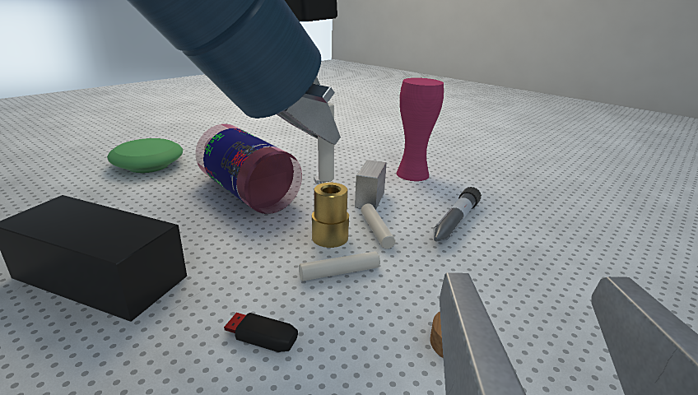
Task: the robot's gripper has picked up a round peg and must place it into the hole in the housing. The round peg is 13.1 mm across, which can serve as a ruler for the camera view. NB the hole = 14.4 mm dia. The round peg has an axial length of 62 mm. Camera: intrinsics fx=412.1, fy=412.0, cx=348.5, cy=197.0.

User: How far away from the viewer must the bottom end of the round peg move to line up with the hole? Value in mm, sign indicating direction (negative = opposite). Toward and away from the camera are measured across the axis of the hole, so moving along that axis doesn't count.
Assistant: -2.2
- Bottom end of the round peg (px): (326, 179)
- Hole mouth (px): (330, 189)
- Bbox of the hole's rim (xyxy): [322, 185, 339, 192]
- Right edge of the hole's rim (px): (339, 189)
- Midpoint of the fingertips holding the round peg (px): (329, 138)
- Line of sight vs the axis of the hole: 65 degrees
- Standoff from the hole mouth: 7.9 mm
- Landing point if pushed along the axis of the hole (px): (326, 187)
